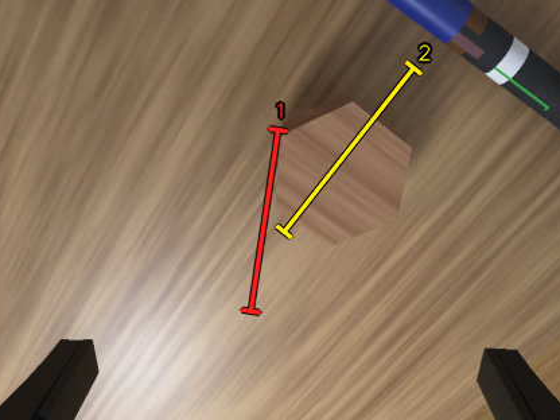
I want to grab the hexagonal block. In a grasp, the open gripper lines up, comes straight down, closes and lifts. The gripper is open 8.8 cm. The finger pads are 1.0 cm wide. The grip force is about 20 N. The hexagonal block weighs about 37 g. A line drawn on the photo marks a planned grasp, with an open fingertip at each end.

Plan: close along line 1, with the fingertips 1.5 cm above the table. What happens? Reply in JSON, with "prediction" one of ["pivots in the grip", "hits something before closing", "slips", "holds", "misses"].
{"prediction": "hits something before closing"}
